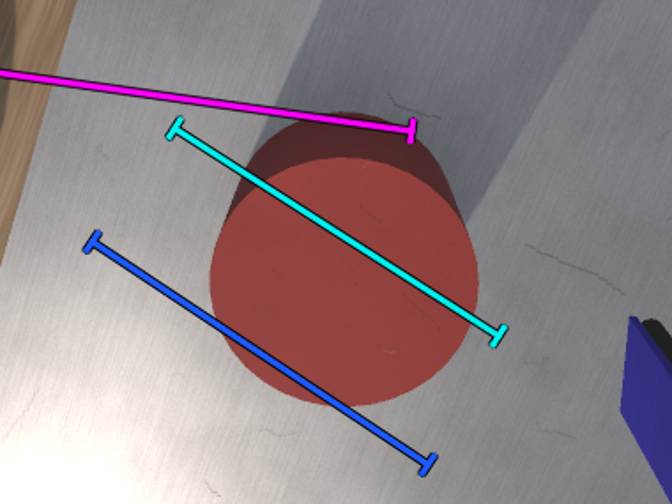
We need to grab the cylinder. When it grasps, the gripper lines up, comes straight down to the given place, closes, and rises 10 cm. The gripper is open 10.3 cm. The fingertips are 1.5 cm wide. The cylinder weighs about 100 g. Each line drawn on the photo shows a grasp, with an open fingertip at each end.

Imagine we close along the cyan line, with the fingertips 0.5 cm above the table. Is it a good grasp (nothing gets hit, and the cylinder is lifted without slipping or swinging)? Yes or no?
Yes
